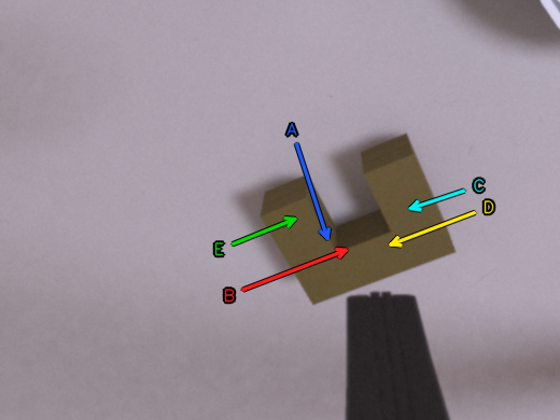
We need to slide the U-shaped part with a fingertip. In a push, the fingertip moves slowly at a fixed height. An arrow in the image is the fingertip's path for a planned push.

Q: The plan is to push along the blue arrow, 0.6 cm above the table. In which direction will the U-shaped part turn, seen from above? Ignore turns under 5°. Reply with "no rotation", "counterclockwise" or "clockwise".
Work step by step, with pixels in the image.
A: The push goes from (296, 144) to (327, 238).
In the image, it goes mostly down.
The center of mass is at (361, 226). Projected to the push's height, it's at (360, 219).
The push's line passes left of the center of mass.
Pushing down, left of the center of mass, turns it counterclockwise.
Answer: counterclockwise
